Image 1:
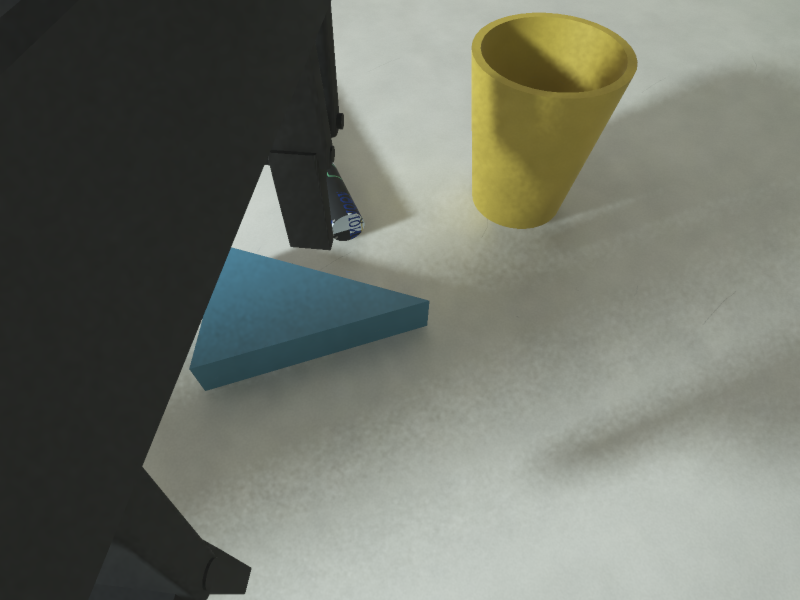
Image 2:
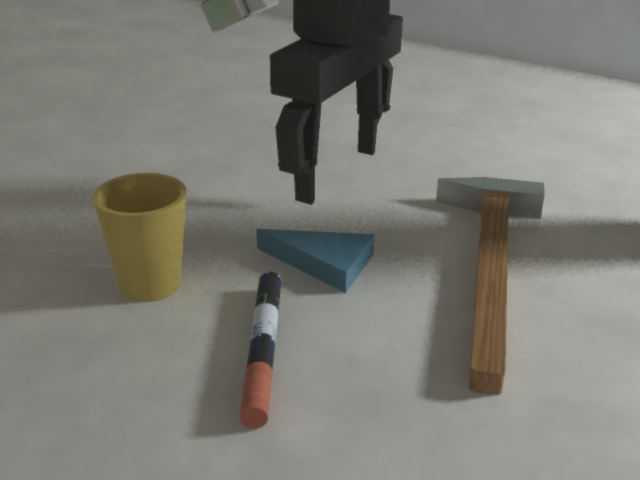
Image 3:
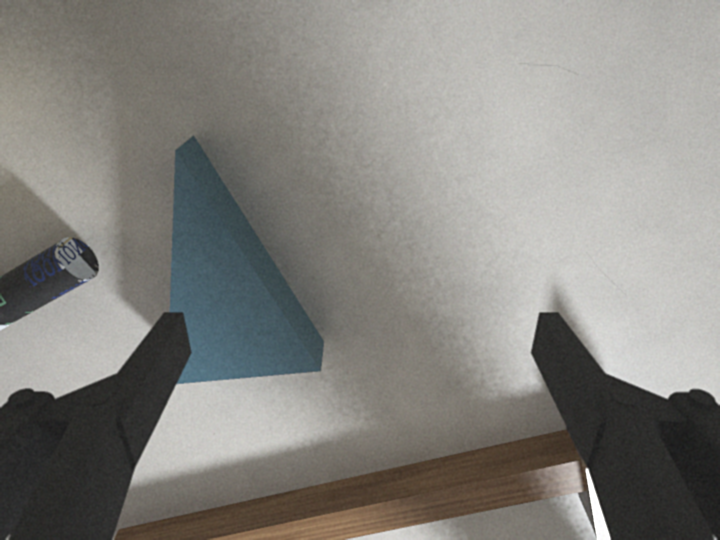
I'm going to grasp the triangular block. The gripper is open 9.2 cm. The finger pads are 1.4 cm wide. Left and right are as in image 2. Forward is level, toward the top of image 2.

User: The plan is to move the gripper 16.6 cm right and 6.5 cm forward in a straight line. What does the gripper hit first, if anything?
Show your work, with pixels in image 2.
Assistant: Path of the gripper's tip: (337, 175) to (535, 142)
Height above the table: 5.0 cm to 5.0 cm
Nothing is in the way.
Answer: Nothing
